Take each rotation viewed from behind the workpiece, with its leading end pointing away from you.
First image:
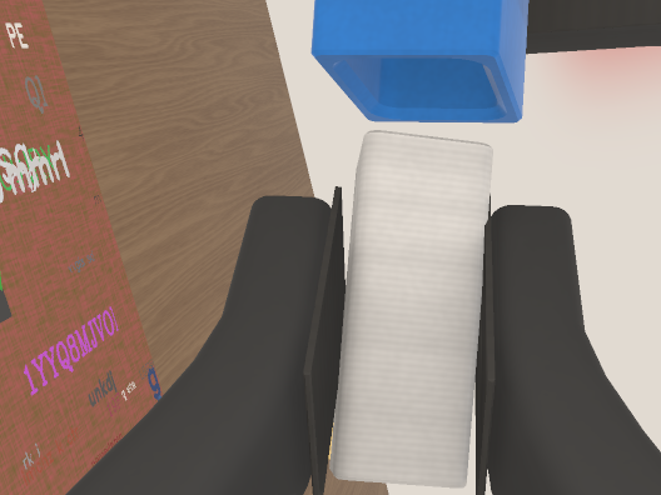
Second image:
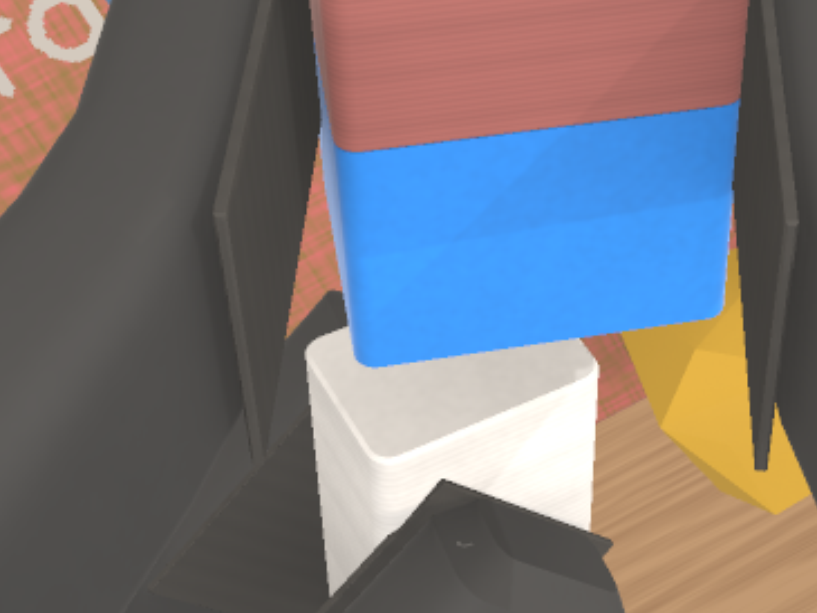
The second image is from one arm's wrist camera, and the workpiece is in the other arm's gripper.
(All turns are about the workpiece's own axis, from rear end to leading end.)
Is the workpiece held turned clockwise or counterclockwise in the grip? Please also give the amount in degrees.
7° clockwise
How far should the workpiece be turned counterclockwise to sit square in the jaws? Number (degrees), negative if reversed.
7
